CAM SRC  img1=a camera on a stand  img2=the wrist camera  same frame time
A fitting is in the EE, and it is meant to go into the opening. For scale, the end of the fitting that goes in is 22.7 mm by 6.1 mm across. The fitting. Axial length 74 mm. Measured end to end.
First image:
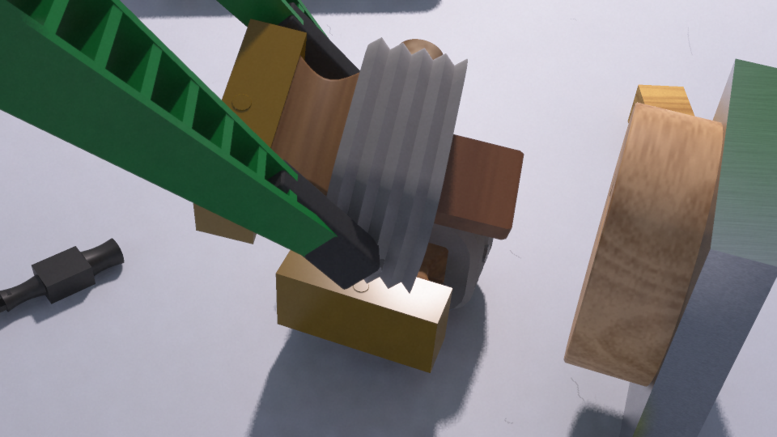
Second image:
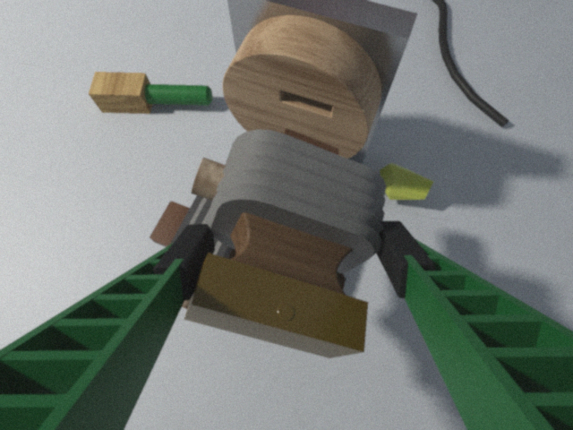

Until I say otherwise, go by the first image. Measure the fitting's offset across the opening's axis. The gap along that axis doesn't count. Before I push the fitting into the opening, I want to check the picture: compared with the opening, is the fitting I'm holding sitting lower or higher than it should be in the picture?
lower
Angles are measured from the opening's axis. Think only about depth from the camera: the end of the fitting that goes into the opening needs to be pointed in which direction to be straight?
Toward the camera
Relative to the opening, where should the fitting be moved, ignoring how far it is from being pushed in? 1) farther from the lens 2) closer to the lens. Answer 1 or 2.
1
